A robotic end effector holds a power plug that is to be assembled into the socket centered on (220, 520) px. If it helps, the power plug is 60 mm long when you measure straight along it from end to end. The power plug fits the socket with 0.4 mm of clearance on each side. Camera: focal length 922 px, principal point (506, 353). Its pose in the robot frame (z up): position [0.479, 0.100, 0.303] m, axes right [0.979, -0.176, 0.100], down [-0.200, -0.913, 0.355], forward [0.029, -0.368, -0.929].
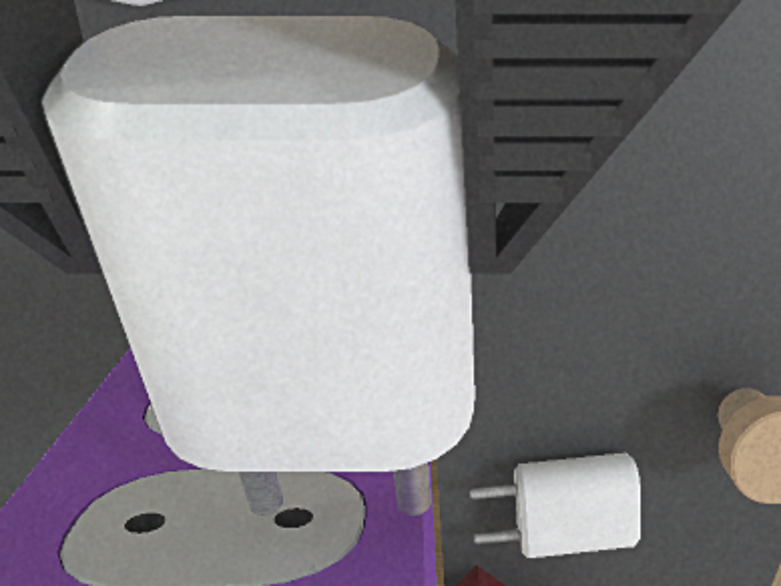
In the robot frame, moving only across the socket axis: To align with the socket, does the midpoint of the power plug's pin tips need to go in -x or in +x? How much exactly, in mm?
-x, 16 mm

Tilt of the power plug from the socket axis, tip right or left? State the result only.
right

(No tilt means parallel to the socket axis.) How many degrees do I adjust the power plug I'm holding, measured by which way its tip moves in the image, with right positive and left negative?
-6.6°

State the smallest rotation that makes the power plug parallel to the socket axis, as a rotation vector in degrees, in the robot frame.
[-21, 4, -3]

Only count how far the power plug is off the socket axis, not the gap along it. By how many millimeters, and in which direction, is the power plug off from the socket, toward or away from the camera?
6 mm toward the camera

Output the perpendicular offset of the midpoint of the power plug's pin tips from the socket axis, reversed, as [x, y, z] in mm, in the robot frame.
[-15.7, 3.2, -3.2]

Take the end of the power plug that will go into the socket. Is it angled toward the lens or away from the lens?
Away from the lens

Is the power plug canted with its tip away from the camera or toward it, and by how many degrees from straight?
Tip away from the camera, 20.4°

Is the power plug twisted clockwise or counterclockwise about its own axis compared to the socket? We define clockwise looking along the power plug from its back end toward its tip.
clockwise

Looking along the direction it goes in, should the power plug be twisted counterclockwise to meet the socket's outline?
Yes.
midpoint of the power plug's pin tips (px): (340, 504)
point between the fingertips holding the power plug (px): (293, 255)
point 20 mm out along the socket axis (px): (205, 379)
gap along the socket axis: 4 mm
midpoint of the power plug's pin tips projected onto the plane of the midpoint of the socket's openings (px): (341, 529)
